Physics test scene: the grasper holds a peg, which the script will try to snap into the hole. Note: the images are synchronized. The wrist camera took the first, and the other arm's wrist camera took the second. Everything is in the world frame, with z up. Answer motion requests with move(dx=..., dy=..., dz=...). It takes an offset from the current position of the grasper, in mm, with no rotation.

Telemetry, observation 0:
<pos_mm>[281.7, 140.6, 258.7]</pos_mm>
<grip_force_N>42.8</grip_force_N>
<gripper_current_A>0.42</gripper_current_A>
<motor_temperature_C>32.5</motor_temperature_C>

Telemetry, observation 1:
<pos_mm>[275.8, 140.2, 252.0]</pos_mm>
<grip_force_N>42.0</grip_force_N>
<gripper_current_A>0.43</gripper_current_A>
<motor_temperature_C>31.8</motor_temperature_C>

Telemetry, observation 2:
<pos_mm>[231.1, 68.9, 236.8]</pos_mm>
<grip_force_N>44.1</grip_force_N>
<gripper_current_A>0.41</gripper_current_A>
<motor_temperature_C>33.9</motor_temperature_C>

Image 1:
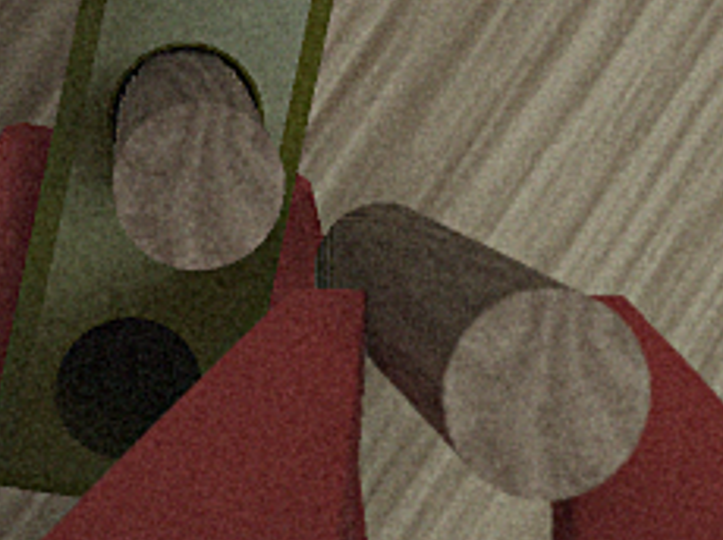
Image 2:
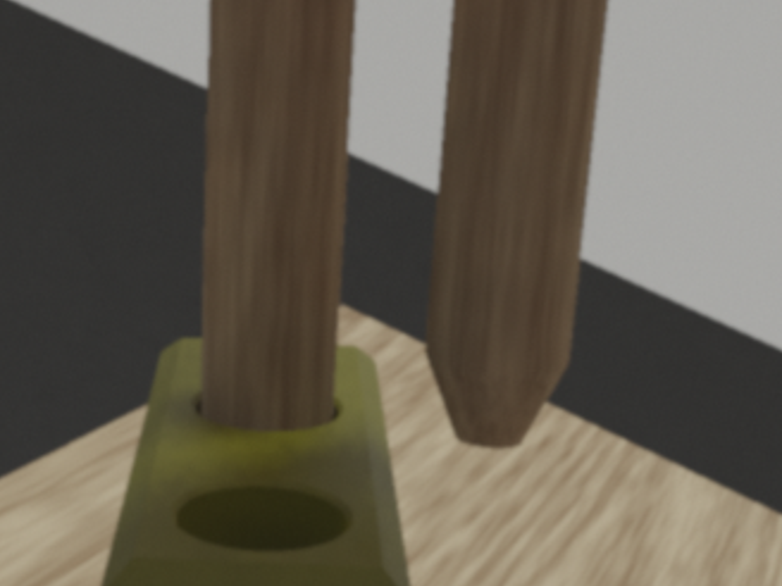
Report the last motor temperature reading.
33.9 C
